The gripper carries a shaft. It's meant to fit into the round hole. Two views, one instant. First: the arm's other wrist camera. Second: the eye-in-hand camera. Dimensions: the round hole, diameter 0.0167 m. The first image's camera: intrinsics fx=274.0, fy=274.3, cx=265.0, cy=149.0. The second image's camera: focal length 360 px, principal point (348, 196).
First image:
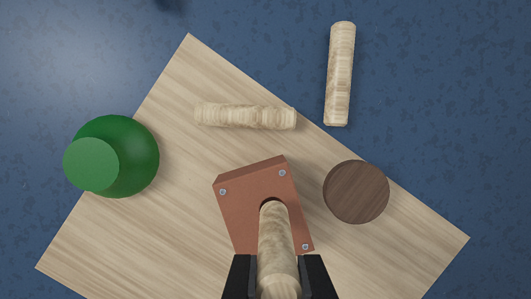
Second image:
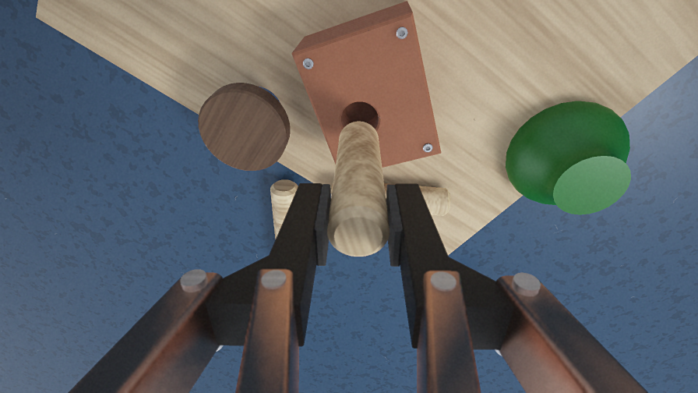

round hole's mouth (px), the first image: (272, 210)
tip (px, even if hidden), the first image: (273, 212)
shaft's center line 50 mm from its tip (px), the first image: (277, 264)
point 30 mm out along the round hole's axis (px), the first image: (276, 229)
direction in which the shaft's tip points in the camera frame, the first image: [0.00, -0.21, 0.98]
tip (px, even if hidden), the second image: (358, 138)
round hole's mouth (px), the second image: (359, 120)
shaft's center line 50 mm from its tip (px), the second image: (358, 200)
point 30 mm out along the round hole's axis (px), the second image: (356, 152)
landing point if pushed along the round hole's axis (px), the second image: (359, 126)
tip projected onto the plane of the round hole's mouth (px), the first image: (272, 205)
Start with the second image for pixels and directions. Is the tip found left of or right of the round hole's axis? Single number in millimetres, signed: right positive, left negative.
0.4
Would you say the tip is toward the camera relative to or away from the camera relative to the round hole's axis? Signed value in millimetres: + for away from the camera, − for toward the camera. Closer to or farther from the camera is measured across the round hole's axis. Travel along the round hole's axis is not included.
2.9
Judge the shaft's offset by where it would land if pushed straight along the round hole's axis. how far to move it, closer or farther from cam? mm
closer, 2.9 mm
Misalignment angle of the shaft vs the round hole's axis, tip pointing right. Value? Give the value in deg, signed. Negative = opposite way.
-2
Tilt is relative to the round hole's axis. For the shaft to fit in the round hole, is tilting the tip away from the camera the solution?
No
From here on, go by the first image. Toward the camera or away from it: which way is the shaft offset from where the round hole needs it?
Toward
